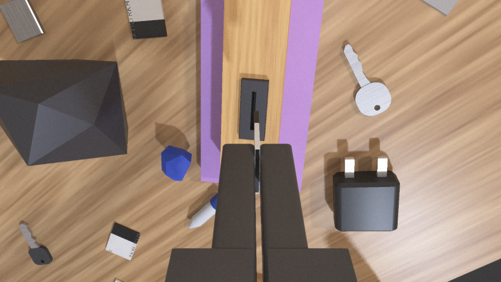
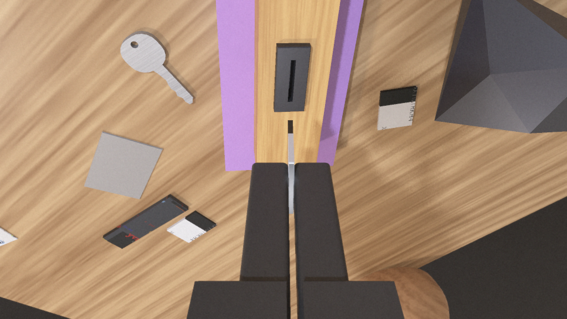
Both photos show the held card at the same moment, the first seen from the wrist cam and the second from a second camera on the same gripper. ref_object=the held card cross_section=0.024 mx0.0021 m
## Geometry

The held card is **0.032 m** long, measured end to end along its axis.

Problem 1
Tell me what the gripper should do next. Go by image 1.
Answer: Tilt the held card's tail end 10 degrees left and 8 degrees towards the camera, pivoting on its leading end. Twist it 2 degrees clockwise, as seen from its tail end. Shift the held card 5.3 mm left and 5.5 mm away from the camera. Then push it straight in.
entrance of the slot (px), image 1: (253, 111)
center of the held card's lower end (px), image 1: (256, 132)
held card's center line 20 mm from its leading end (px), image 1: (256, 155)
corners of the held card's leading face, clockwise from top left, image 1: (254, 110), (258, 110), (258, 152), (253, 152)
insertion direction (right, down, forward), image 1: [0.13, -0.39, 0.91]
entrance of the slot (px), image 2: (291, 81)
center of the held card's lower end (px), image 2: (290, 144)
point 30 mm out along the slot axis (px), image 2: (301, 118)
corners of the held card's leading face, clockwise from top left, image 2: (287, 119), (292, 119), (292, 167), (287, 167)
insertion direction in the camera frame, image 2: [-0.13, -0.68, 0.72]
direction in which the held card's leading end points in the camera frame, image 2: [0.00, -0.55, 0.84]
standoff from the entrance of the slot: 43.0 mm
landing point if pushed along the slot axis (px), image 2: (278, 88)
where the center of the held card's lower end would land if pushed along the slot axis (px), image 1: (264, 106)
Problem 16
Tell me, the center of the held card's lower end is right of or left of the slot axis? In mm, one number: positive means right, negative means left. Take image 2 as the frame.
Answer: -7.3
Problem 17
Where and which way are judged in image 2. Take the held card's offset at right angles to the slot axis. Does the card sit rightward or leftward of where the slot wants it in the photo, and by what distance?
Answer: Leftward, 7.3 mm
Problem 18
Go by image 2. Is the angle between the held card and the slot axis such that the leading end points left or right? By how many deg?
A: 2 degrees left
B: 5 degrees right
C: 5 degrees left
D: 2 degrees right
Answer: B
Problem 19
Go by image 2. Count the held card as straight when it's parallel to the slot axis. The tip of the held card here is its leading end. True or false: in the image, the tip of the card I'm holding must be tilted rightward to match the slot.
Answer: False
